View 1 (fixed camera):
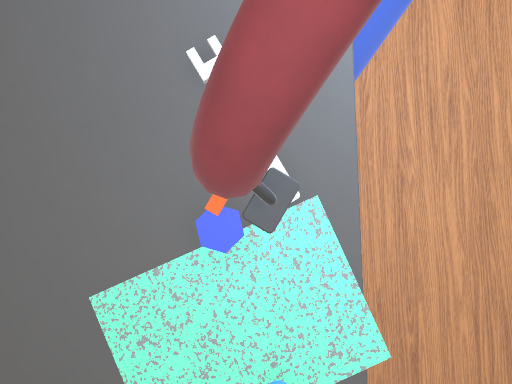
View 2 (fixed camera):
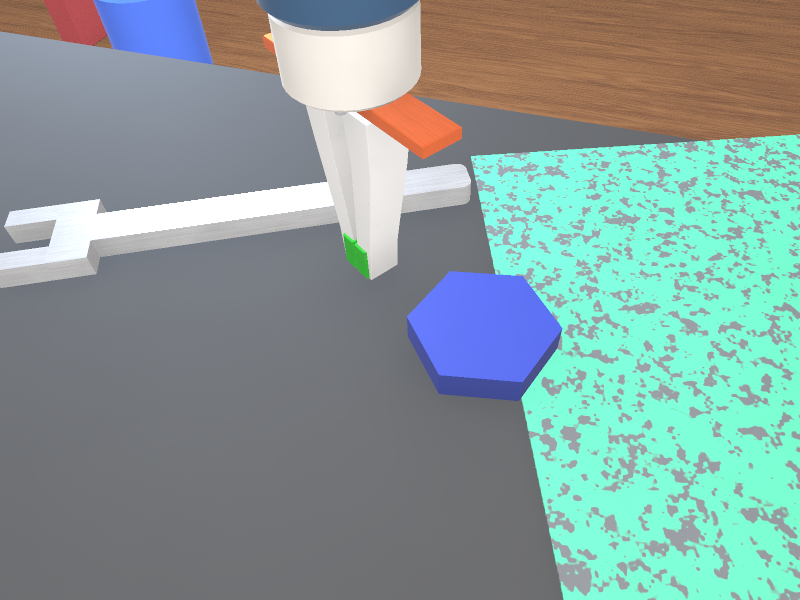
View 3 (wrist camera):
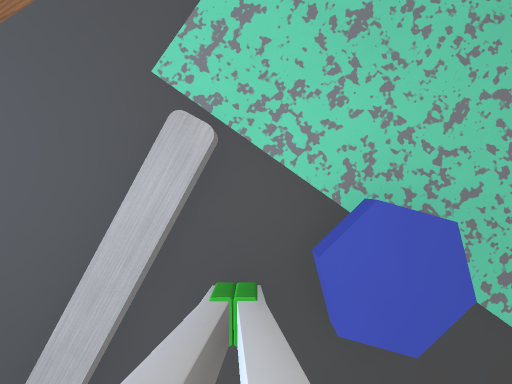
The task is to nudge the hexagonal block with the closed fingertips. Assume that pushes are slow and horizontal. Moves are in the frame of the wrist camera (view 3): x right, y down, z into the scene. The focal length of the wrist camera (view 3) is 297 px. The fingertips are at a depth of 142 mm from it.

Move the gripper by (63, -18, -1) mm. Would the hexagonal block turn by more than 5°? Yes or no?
Yes

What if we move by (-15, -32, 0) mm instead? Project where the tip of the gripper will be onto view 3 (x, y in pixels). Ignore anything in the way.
(204, 235)
